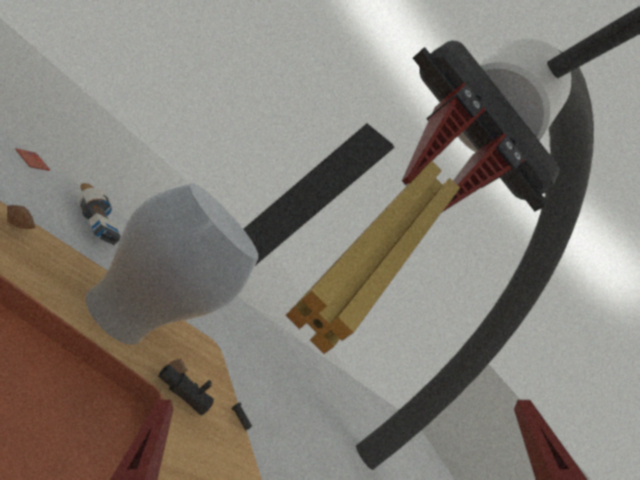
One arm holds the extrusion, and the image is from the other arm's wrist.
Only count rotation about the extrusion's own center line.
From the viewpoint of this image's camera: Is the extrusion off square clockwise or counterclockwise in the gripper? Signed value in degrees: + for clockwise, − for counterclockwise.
-8

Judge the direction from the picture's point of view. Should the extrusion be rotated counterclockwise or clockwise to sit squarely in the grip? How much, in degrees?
8 degrees clockwise

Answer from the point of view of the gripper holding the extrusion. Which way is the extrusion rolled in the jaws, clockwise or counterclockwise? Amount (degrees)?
8 degrees clockwise

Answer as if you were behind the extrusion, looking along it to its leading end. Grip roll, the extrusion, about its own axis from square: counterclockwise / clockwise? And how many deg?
8 degrees clockwise
